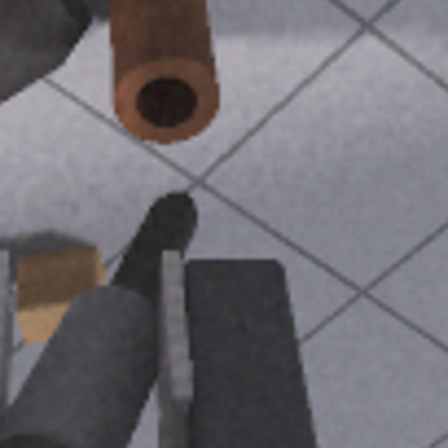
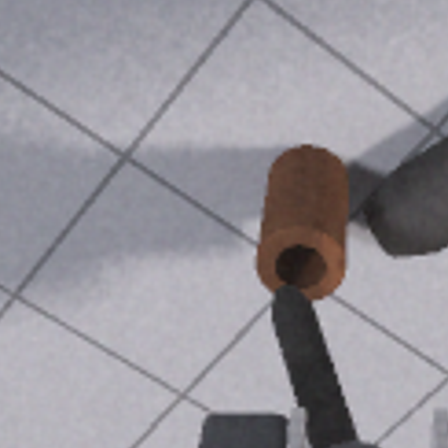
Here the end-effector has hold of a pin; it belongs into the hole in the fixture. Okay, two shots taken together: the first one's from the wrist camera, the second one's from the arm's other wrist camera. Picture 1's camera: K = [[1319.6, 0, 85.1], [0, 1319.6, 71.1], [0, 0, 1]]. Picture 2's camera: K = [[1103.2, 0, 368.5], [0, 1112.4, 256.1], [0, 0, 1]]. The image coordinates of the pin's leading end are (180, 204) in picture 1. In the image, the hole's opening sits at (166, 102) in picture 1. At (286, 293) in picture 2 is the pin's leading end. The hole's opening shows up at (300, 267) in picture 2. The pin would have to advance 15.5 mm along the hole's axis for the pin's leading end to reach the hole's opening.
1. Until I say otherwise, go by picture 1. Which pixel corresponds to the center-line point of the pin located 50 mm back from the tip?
(69, 426)
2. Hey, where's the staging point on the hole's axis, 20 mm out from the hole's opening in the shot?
(174, 191)
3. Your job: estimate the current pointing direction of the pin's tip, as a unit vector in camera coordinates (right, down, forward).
[0.28, -0.35, 0.89]
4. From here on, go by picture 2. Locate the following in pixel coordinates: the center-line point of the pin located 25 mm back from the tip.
(328, 425)
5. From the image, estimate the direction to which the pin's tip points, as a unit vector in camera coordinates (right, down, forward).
[-0.28, -0.68, 0.67]
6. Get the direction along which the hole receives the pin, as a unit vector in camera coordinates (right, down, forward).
[0.00, -0.55, 0.83]
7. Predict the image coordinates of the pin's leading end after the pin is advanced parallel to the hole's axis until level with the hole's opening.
(292, 238)
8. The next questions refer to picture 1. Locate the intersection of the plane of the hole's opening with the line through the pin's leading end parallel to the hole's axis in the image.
(173, 135)
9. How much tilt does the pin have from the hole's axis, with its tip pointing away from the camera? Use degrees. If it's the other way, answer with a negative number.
13.6
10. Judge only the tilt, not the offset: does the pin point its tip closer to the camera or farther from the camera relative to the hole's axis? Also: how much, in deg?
farther, 13.6°
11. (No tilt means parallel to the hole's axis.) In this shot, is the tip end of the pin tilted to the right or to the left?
It's tilted to the right.
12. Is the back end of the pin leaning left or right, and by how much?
Left, 15.0°
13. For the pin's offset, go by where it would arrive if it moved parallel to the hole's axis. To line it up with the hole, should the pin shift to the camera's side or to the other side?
the camera's side
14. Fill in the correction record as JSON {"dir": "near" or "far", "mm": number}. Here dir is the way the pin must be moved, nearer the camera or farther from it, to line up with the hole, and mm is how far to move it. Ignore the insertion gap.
{"dir": "near", "mm": 6}
